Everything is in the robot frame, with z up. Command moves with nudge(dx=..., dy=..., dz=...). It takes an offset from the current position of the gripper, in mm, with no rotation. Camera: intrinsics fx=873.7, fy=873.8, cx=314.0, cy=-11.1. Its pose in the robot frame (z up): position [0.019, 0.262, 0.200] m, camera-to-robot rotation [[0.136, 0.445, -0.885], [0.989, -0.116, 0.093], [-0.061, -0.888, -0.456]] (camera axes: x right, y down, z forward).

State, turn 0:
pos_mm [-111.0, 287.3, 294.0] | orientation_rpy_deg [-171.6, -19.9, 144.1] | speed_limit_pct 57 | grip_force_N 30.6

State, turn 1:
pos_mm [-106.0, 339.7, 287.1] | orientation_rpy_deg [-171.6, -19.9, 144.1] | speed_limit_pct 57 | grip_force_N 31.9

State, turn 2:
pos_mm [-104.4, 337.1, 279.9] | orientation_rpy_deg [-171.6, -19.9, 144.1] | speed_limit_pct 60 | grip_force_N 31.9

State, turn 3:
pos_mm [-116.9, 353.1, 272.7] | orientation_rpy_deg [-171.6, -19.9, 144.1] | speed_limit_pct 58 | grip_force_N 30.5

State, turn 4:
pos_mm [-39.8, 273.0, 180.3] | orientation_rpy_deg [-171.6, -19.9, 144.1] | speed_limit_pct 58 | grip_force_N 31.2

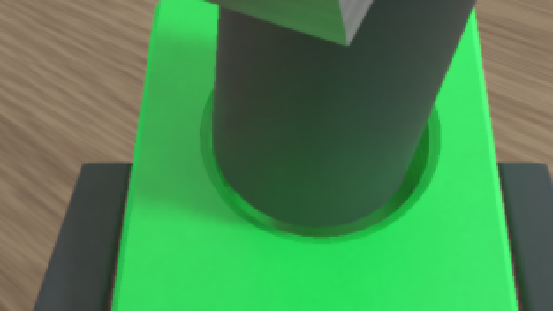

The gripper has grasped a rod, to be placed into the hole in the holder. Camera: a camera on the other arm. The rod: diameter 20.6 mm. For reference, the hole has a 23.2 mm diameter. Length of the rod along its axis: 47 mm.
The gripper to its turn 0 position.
nudge(dx=-71.2, dy=14.3, dz=113.7)
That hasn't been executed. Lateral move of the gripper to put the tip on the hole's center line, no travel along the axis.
nudge(dx=-1.4, dy=1.1, dz=0.6)
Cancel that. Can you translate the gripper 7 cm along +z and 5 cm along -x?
nudge(dx=-50.0, dy=0.0, dz=70.0)
